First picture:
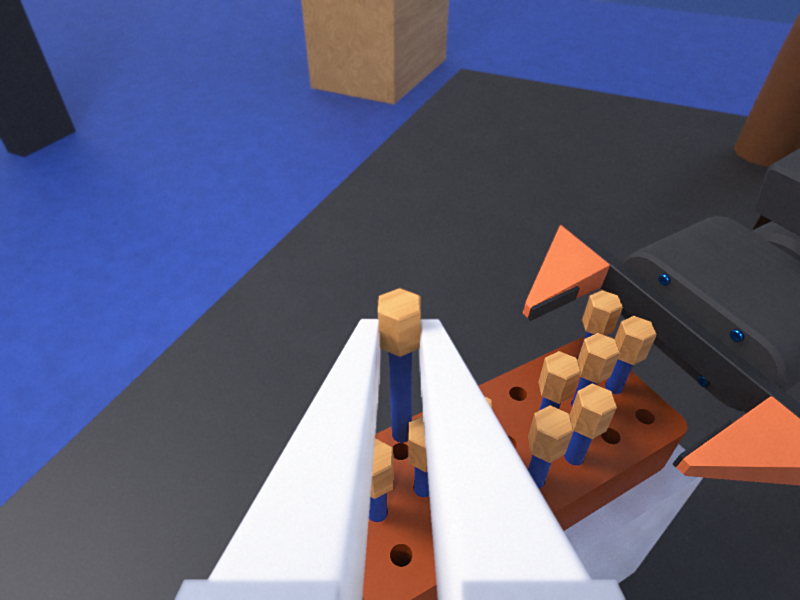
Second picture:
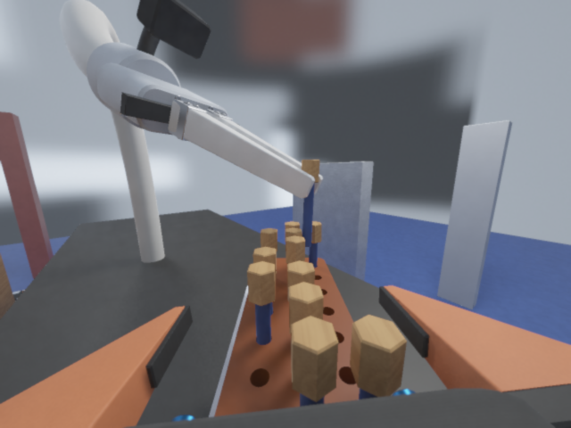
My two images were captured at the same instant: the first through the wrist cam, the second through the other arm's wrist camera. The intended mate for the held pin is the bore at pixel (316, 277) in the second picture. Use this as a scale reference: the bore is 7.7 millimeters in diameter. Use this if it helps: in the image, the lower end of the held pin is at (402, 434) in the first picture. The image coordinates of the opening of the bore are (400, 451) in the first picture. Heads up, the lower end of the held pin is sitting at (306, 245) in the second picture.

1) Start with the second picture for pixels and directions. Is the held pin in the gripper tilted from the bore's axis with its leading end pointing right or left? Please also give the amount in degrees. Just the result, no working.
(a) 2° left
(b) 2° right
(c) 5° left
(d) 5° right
a
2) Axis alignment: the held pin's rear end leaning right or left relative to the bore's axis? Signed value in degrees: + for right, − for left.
2
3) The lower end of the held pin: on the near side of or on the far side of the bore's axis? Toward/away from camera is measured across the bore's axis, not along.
far side
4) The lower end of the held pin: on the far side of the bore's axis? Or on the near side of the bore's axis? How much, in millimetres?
2.5 mm to the far side
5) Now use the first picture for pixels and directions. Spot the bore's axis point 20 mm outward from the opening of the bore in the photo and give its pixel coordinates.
(400, 421)
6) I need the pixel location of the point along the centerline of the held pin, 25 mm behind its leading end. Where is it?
(401, 388)
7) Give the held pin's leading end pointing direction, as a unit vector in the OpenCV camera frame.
[0.01, 0.75, 0.66]
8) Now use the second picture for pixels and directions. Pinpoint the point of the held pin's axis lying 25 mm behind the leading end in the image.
(308, 212)
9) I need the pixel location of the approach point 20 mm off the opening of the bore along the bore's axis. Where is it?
(317, 252)
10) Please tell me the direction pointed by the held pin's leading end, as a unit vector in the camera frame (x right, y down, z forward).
[-0.02, 0.98, 0.21]
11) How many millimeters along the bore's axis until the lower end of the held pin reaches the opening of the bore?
24.0 mm
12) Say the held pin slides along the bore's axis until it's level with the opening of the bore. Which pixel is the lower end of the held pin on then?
(306, 275)
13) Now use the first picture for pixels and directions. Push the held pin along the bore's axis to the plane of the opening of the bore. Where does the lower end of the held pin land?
(401, 470)
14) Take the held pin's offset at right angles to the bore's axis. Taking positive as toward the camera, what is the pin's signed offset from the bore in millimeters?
+8.4 mm
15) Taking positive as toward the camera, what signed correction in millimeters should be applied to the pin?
-8.4 mm
